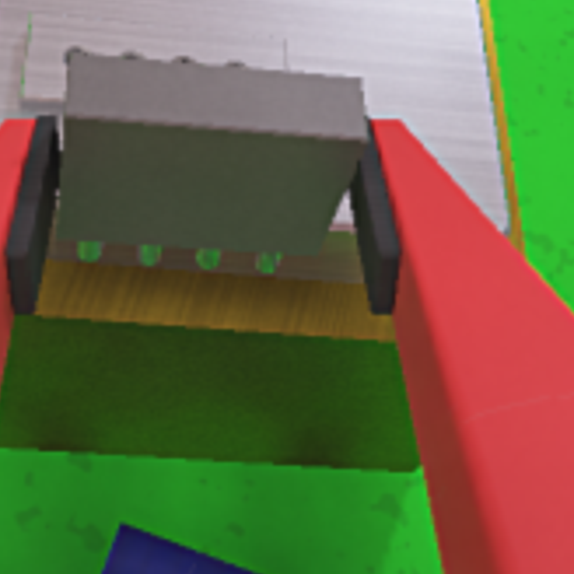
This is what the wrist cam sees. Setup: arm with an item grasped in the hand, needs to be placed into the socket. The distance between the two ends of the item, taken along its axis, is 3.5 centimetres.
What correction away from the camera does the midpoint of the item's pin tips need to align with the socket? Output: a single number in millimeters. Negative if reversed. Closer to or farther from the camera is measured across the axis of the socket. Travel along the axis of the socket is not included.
32.1
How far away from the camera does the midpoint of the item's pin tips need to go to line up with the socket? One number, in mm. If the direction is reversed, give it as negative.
32.1
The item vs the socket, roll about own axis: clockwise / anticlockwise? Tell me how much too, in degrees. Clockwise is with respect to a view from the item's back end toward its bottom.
anticlockwise, 1 degree
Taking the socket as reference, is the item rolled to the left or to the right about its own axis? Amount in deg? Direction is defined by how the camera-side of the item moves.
right, 1 degree
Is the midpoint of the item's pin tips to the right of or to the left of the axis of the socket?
right
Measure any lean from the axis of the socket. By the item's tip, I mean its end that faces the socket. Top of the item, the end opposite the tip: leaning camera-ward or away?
Away
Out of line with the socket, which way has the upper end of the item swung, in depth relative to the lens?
Away from the lens
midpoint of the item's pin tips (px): [178, 257]
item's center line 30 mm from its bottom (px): [211, 122]
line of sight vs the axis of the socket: 37 degrees
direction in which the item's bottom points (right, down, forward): [-0.14, 0.56, 0.82]
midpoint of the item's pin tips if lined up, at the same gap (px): [159, 60]
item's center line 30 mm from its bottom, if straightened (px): [209, 135]
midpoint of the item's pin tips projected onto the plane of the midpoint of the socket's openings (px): [177, 261]
